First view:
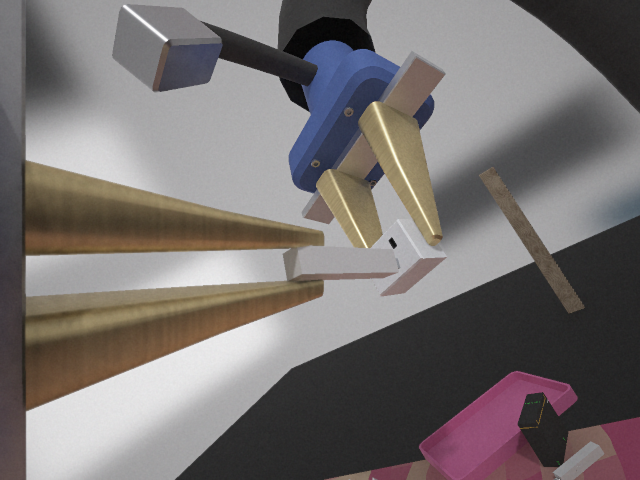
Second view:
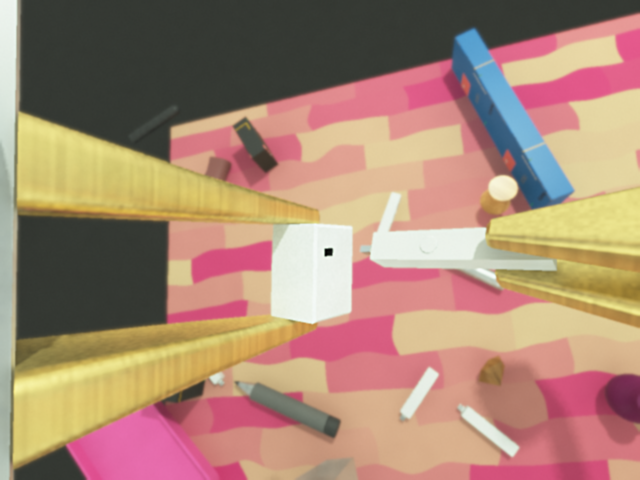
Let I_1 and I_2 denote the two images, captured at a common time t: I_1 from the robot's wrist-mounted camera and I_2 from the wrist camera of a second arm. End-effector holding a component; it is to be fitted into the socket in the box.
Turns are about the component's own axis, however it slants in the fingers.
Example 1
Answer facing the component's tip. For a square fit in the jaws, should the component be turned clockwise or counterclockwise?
Counterclockwise
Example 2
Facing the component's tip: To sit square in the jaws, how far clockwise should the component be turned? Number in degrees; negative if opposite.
-22
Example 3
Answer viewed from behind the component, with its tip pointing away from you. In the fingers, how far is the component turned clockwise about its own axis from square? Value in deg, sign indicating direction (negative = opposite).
-22
